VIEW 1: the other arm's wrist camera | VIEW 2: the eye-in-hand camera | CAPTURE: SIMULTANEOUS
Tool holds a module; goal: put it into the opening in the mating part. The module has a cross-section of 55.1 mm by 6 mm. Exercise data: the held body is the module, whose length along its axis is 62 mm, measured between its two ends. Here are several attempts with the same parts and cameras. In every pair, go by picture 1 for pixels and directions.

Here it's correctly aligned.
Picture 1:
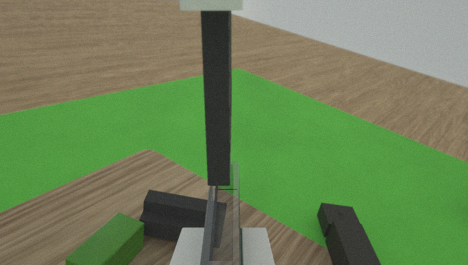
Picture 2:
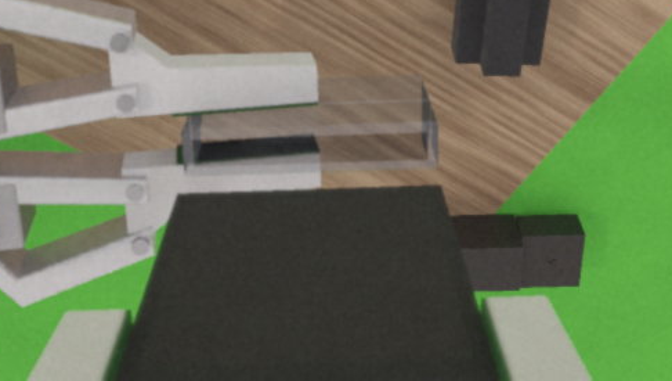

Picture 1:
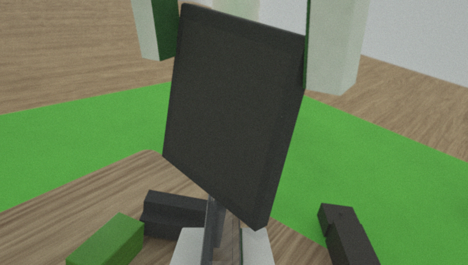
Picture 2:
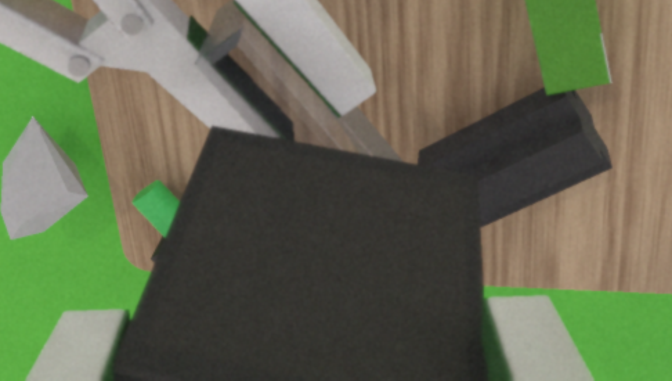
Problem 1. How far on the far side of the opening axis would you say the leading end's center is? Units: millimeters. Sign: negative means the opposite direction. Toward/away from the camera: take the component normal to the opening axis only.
+3.8

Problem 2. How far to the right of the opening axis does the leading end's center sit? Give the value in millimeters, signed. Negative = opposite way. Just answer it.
-5.6

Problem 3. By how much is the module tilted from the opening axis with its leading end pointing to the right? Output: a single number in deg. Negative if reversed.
-11.3

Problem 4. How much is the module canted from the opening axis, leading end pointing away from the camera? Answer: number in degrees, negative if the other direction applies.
-2.6

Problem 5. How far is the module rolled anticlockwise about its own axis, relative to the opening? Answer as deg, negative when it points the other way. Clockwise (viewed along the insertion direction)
+43.2

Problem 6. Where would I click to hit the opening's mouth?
(223, 203)

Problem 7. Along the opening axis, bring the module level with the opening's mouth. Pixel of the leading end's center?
(208, 197)

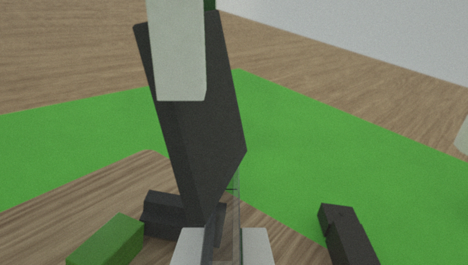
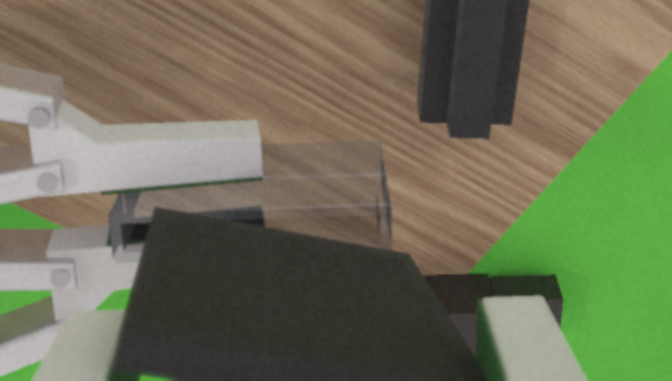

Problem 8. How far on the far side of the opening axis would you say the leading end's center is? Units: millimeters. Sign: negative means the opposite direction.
+6.8

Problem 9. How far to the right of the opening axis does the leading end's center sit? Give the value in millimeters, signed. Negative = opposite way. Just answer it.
+0.1

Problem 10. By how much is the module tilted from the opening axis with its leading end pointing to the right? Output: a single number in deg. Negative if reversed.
+11.0

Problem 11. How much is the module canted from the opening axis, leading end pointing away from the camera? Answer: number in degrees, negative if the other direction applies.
-7.0

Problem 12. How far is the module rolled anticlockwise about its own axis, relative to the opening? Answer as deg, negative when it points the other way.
-15.2

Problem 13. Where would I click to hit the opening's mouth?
(223, 203)

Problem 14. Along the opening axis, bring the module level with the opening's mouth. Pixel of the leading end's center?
(223, 192)

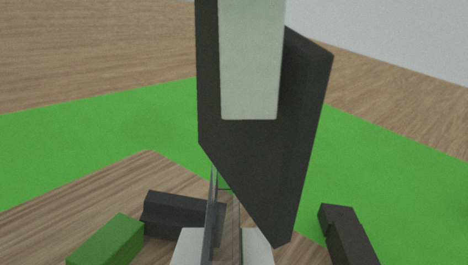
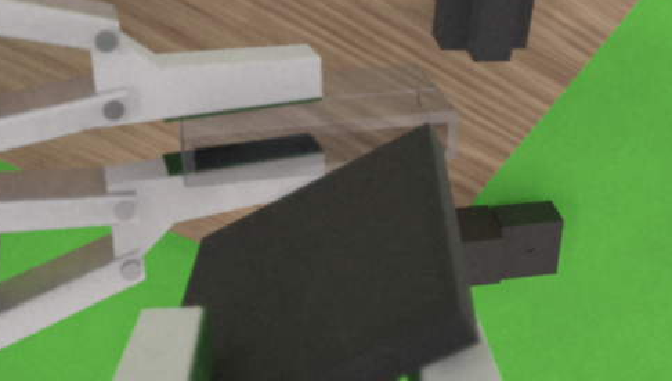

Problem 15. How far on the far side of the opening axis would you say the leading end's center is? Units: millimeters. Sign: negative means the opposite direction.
-2.8

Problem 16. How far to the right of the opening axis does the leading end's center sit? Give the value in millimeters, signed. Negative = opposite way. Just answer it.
+5.2

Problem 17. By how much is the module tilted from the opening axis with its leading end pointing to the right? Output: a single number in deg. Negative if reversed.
-2.4

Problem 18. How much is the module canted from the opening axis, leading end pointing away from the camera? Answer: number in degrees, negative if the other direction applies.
+12.0

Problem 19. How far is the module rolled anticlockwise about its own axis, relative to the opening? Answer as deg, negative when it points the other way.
+29.1

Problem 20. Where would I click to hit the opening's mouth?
(223, 203)

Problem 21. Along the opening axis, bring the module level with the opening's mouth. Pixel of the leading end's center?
(237, 207)
